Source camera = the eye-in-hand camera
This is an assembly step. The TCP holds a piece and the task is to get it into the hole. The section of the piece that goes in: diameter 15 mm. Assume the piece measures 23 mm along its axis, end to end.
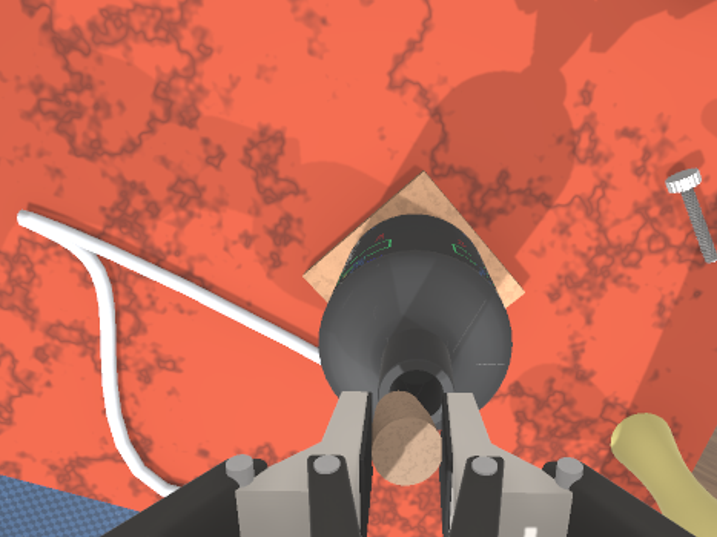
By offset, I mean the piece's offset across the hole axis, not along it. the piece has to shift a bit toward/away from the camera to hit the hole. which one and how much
away, 1.0 mm
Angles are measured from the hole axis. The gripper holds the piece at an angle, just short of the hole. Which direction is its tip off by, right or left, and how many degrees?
Left, 6 degrees
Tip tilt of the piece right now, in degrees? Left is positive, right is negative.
+6°
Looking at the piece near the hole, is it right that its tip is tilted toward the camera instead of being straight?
No
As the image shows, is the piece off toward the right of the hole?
No
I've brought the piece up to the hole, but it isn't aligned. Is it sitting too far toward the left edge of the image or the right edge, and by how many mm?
The left edge, 4.8 mm
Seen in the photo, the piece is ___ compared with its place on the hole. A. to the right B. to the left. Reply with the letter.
B
